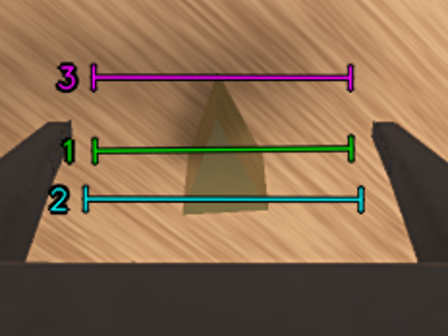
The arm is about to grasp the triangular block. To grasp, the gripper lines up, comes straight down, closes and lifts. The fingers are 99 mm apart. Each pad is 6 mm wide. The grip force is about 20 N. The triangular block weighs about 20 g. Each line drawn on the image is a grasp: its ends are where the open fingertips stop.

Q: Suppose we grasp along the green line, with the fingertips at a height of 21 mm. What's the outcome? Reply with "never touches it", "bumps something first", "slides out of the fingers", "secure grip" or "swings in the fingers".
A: secure grip
